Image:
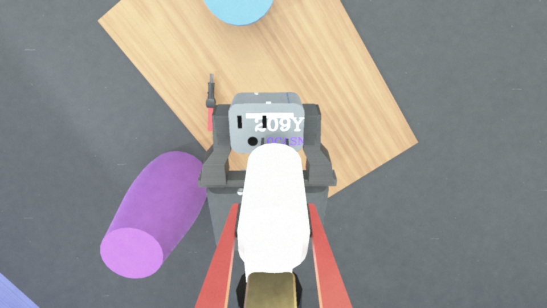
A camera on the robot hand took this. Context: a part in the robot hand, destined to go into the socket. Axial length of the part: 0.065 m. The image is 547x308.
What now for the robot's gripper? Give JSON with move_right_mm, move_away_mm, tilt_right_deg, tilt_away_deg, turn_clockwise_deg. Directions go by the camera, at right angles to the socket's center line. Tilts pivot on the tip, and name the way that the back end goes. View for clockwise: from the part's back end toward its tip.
{"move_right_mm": -12.0, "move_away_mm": -11.0, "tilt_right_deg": 1, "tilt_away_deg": -4, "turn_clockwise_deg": -2}
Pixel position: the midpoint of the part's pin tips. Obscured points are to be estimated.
(274, 151)
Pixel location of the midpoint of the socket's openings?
(252, 131)
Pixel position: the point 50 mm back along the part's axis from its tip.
(273, 217)
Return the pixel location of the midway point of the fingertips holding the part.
(273, 206)
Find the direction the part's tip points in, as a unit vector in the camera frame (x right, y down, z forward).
[0.01, -0.53, 0.85]
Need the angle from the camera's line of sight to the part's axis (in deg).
31.4 degrees
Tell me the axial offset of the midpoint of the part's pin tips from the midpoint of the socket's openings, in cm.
0.07 cm
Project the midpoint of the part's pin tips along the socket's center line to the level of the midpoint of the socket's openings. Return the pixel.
(274, 150)
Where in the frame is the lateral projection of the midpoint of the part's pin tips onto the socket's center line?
(252, 131)
